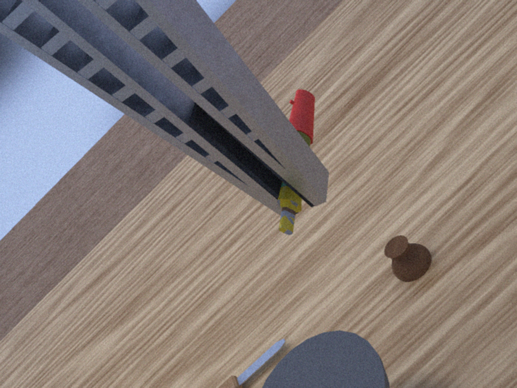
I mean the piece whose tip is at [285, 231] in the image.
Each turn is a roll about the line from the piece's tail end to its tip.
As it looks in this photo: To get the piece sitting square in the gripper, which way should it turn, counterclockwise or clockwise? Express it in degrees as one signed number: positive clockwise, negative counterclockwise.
19

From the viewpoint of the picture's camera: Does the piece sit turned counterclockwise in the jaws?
yes

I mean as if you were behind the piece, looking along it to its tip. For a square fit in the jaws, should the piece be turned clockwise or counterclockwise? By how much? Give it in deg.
19° counterclockwise

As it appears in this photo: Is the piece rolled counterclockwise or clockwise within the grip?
counterclockwise
